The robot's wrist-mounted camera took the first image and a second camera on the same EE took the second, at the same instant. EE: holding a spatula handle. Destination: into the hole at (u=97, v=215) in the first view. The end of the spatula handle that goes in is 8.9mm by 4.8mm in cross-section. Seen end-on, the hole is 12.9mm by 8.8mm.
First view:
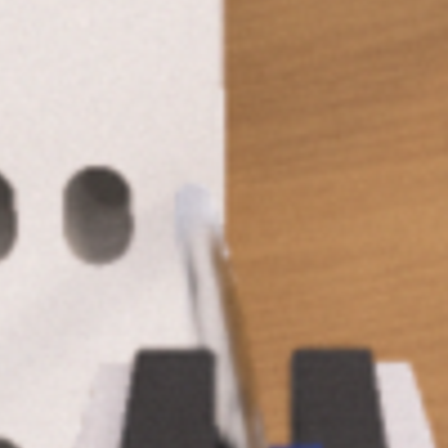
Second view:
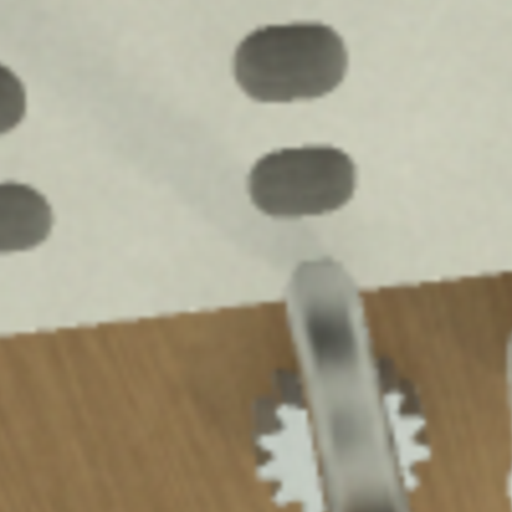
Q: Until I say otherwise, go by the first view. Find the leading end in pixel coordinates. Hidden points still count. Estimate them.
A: [192, 210]
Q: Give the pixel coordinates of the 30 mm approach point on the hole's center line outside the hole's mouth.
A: [80, 277]
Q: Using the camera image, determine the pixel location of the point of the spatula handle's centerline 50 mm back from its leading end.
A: [214, 323]
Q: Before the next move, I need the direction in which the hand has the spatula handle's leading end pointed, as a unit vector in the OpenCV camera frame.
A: [-0.08, -0.07, 0.99]
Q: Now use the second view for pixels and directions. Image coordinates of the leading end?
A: [316, 270]
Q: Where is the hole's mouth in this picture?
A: [302, 182]
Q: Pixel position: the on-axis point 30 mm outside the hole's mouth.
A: [334, 324]
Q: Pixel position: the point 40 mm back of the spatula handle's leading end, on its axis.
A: [362, 484]
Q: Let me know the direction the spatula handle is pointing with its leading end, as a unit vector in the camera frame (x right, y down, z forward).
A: [-0.16, -0.73, 0.67]
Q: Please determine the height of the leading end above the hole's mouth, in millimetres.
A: 0 mm
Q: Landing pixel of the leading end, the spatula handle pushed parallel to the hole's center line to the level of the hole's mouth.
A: [316, 269]
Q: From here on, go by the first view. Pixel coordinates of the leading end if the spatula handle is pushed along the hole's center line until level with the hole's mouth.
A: [192, 210]
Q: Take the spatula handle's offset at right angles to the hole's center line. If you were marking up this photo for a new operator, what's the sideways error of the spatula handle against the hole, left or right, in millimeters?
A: Right, 12 mm
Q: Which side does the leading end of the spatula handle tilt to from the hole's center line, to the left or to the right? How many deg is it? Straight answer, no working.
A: Left, 2.4°
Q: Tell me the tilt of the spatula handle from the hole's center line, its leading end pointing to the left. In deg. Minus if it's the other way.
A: 2.4
